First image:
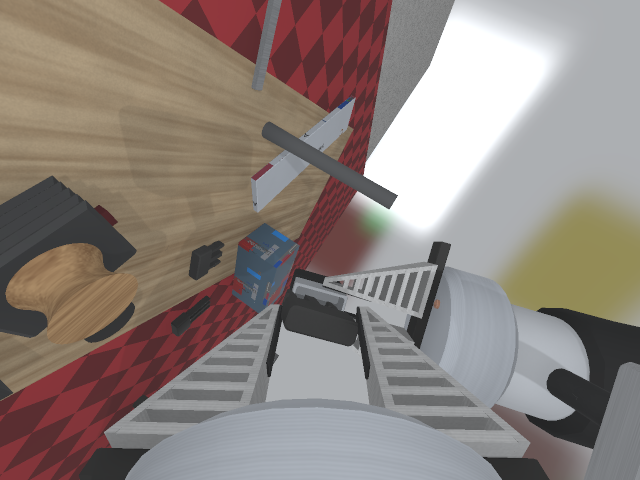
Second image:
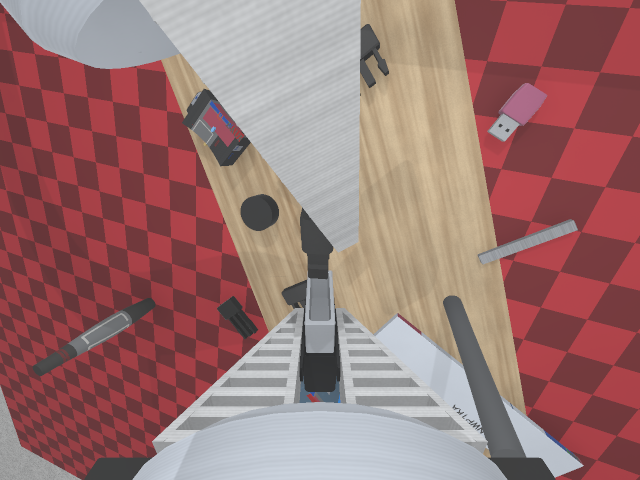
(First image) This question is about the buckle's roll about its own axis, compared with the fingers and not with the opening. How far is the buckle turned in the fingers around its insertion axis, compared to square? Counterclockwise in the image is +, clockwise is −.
-20°
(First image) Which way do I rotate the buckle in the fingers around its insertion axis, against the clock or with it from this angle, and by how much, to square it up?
Against the clock, 20°
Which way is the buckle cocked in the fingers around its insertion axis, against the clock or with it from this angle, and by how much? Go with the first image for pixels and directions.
With the clock, 20°
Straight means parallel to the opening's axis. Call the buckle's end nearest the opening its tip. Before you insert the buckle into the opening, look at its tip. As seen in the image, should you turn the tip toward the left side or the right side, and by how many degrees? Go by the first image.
The right side, 11 degrees
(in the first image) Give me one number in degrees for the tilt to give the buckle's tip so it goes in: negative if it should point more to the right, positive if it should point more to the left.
-11°
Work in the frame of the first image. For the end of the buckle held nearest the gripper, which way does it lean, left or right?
right
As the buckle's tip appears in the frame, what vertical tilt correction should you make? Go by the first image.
Tip tilted down
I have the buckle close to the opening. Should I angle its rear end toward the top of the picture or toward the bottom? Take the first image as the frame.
Top
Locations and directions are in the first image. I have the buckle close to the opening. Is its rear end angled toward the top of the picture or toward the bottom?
Bottom
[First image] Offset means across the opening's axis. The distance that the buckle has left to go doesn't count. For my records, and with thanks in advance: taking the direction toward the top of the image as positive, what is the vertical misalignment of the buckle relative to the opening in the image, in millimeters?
+2 mm
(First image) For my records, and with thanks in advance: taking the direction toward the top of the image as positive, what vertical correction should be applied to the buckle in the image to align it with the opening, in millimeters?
-2 mm
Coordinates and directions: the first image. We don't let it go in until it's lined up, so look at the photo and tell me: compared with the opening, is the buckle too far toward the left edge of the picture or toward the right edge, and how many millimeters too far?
Toward the left edge, 7 mm
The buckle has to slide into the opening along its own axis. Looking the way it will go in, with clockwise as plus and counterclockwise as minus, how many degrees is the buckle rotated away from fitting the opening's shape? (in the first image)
+5°
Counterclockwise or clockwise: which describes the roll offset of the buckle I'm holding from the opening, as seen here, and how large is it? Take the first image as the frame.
Clockwise, 5°.
